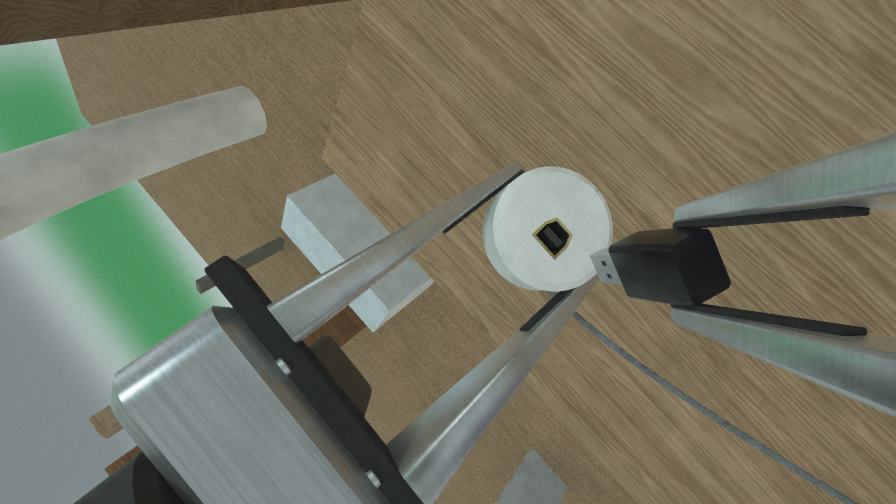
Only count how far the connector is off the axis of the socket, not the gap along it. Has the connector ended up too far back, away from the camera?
Yes
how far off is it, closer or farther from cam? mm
farther, 9.0 mm
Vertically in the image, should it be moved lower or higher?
Higher
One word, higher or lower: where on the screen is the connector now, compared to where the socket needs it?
lower
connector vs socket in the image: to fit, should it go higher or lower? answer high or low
high
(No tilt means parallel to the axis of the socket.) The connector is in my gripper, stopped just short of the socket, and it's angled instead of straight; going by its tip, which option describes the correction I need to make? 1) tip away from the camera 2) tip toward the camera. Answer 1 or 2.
1
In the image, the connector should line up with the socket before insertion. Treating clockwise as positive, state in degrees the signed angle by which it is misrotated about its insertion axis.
+18°
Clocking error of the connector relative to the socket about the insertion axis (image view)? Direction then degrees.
CW 18 deg
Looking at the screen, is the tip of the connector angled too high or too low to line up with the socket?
Too high
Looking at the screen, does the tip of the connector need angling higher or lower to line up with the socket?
Lower
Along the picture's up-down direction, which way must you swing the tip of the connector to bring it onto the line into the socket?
Downward
